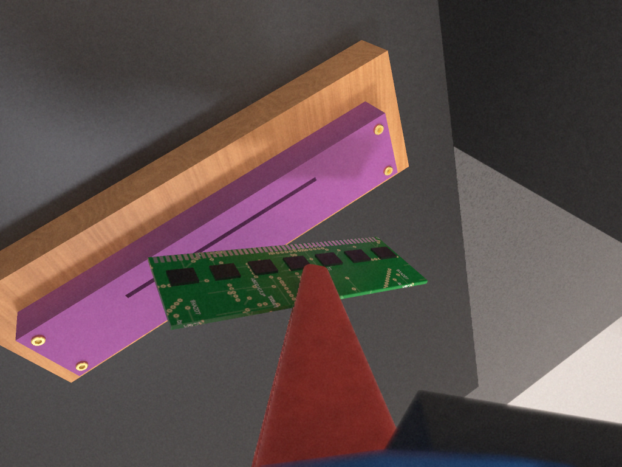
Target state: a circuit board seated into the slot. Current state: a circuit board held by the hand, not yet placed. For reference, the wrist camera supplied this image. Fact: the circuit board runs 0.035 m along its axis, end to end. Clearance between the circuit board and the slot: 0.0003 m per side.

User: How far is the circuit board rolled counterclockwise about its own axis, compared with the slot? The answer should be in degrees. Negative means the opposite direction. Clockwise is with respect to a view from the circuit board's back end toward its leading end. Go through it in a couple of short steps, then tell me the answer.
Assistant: Across its leading end, its midline runs from (156, 258) to (371, 238)
Matched to the slot, that would run from (177, 315) to (373, 183)
So it's rolled about 36° clockwise
=> -36

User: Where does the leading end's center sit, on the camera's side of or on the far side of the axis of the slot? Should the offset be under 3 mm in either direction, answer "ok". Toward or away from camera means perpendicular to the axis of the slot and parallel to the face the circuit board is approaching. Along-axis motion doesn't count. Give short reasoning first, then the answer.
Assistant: Leading end at (280, 246), slot at (224, 235)
Gap along the axis ≈ 30.5 mm
Pushed straight in, it lands at (252, 207)
Its miss has a component of 9.4 px towards the camera
Scale that way ≈ 1.75 px/mm
Offset = 9.4 / 1.75 = 5.4 mm
=> Camera's side

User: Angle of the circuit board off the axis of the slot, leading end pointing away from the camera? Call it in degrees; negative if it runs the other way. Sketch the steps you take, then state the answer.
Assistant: If it were straight, the circuit board would be seen about 44° from end-on
It's seen about 42° from end-on
Its back end leans 44 - 42 = 2° towards the camera, so its leading end points away from the camera
=> 2

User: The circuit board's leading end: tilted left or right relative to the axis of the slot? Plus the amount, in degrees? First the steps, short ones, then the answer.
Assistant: Leading end at (280, 246)
10 mm back along its center line: (291, 260)
If it were straight, that would be at (290, 261)
The difference has a component of 1.0 px right
At about 2.64 px/mm, that's 1.0 / 2.64 = 0.4 mm
Its back end leans asin(0.4 / 10) = 2° that way, so its leading end points left
=> Left, 2°

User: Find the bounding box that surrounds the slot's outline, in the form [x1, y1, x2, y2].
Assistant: [129, 179, 313, 295]

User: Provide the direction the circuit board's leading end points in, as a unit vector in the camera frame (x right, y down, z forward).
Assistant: [-0.47, -0.50, 0.72]

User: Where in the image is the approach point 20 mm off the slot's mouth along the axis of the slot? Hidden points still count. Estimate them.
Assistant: (239, 262)
